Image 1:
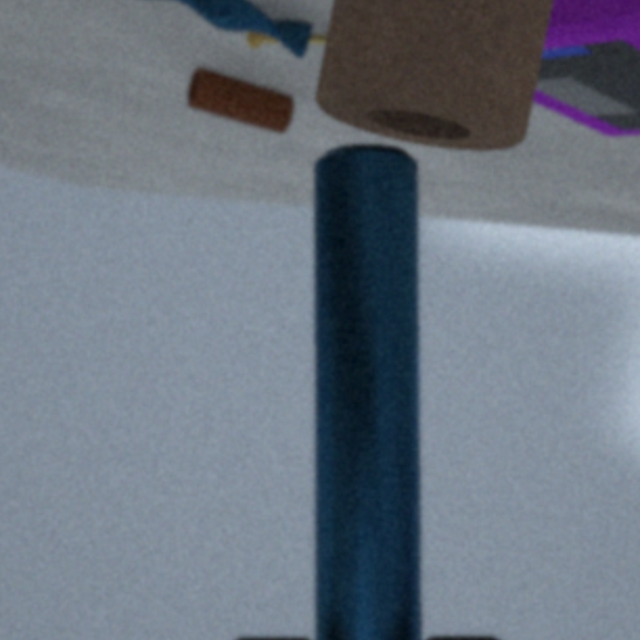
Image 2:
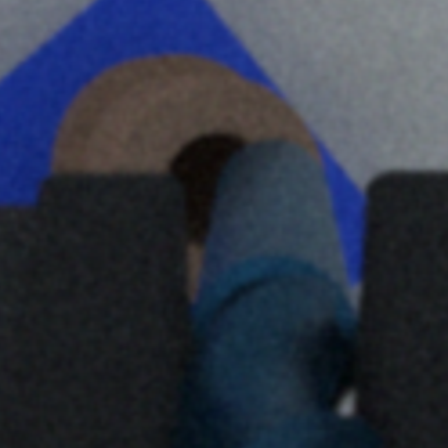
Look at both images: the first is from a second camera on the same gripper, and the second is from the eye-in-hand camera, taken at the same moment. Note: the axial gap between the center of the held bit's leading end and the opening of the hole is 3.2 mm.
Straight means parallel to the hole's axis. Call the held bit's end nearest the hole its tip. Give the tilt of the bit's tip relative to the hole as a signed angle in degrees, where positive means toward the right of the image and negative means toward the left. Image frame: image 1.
-11.1°
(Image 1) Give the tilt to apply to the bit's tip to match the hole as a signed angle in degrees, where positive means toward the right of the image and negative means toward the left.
+11.1°
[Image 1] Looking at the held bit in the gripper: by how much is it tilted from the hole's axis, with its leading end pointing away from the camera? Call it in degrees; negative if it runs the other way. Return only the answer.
+5.5
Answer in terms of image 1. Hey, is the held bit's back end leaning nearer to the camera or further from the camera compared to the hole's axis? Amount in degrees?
Nearer, 5.5°
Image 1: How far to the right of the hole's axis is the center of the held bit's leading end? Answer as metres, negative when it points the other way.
-0.0037
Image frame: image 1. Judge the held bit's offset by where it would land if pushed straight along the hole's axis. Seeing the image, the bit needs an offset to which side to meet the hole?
The right
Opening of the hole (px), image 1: (418, 125)
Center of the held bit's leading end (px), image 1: (366, 154)
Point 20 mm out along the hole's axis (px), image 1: (371, 367)
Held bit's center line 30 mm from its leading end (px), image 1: (367, 530)
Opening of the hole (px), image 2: (218, 190)
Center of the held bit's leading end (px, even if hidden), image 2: (273, 195)
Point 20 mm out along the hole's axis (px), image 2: (267, 212)
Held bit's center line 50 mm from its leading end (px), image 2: (273, 394)
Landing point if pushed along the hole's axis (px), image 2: (265, 192)
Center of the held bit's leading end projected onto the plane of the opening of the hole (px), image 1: (373, 115)
